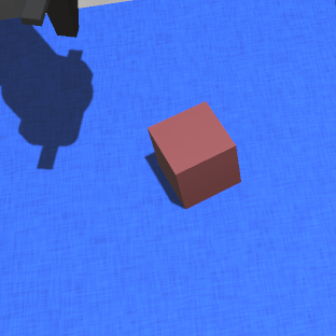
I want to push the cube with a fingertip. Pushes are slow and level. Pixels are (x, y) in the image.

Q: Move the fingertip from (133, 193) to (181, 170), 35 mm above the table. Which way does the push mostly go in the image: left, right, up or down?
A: right

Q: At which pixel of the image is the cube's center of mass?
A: (195, 155)

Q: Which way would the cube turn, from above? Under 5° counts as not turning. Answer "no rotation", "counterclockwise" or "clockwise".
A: counterclockwise
